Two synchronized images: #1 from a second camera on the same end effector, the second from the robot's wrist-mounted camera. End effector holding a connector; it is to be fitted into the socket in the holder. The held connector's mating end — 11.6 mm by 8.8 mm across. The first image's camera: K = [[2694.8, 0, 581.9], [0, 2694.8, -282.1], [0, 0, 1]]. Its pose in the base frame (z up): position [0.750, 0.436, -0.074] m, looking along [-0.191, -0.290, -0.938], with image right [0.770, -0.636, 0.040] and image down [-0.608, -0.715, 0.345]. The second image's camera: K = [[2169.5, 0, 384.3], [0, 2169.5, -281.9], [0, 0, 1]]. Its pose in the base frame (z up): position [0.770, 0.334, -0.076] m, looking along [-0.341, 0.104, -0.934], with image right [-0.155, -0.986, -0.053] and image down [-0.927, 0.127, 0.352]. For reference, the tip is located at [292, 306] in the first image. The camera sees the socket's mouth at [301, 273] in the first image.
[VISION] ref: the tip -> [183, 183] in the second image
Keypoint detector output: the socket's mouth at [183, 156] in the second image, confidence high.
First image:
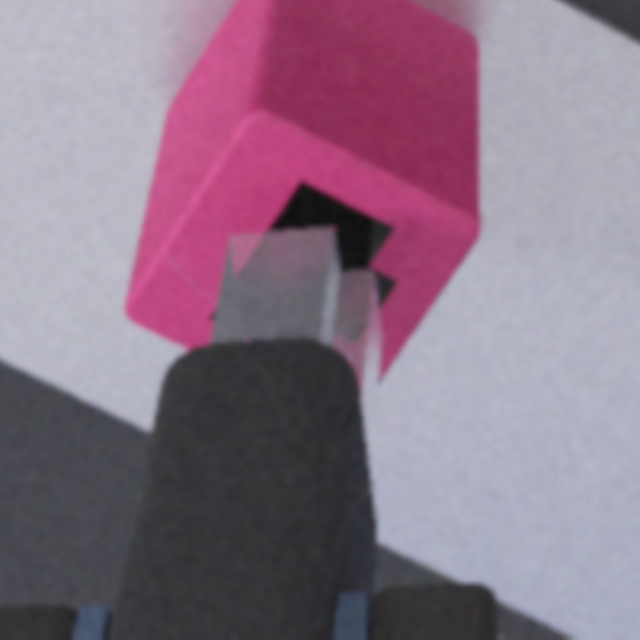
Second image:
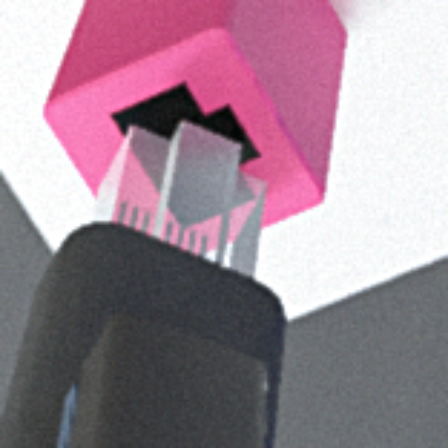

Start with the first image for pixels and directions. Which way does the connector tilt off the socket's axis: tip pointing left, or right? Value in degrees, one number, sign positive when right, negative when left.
1
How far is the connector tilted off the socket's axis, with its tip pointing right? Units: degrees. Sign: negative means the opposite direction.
1
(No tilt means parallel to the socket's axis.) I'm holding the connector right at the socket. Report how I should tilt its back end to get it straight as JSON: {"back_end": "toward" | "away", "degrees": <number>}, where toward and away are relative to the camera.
{"back_end": "toward", "degrees": 3}
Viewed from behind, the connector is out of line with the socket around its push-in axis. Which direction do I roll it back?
Clockwise
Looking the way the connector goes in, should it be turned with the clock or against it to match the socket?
With it
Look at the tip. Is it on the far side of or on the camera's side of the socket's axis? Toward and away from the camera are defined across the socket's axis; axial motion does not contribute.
far side
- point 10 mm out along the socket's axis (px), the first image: [292, 362]
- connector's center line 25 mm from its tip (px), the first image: [255, 574]
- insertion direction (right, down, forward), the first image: [-0.04, -0.35, 0.94]
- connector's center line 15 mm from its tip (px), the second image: [160, 305]
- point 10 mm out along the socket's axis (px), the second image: [164, 228]
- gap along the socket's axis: 2.7 mm
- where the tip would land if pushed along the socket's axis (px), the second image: [188, 165]
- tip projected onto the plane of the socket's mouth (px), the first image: [294, 283]
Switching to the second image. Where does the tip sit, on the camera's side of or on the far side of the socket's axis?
far side
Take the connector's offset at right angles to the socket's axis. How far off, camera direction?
0.6 mm too far from the camera.
